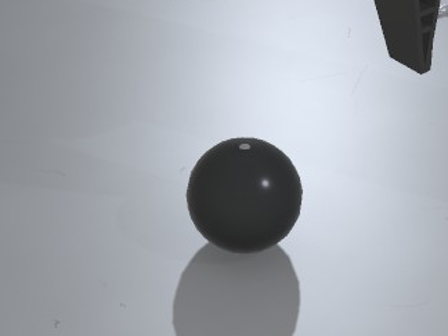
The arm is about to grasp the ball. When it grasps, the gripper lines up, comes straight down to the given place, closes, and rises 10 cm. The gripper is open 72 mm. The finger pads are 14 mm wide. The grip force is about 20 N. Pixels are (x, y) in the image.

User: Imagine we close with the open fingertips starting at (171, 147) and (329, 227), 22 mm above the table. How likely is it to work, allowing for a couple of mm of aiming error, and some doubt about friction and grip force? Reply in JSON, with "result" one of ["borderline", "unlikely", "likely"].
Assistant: {"result": "likely"}
